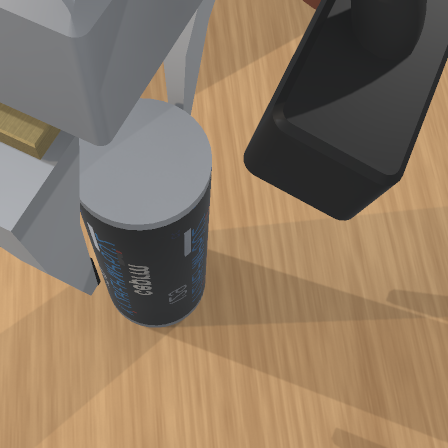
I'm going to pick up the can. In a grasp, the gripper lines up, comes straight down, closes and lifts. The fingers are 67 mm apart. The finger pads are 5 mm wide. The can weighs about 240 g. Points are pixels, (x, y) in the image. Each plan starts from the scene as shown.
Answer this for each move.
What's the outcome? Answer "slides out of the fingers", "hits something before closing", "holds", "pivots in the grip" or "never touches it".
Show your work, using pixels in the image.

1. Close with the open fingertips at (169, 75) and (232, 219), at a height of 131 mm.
Way in: clear.
The fingers overlap it by 3 mm from their tips.
They meet a corner or a slope.
That's too steep for friction to hold.
Answer: slides out of the fingers

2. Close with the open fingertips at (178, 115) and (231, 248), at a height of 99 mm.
Way in: clear.
The fingers overlap it by 35 mm from their tips.
They meet a corner or a slope.
That's too steep for friction to hold.
Answer: slides out of the fingers
